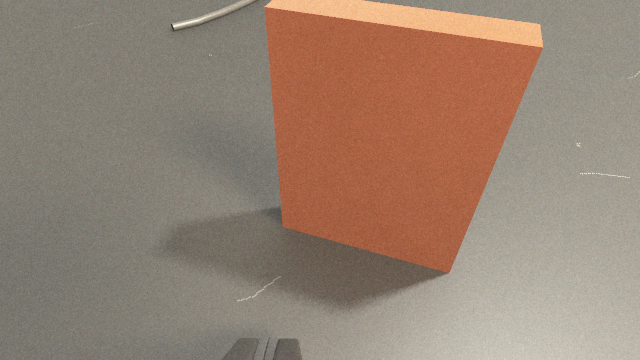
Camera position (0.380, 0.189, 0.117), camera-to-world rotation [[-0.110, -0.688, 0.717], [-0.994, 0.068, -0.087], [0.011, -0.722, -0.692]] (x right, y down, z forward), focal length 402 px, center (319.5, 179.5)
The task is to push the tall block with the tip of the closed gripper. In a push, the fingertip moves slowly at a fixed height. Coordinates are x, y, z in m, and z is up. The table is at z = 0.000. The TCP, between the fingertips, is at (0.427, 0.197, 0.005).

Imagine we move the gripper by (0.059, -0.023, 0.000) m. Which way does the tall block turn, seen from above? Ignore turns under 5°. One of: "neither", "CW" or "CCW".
CW

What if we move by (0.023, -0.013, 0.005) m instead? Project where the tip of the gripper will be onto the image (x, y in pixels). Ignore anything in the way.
(310, 273)

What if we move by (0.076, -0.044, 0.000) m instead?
(371, 166)

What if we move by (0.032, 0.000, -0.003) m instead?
(267, 267)
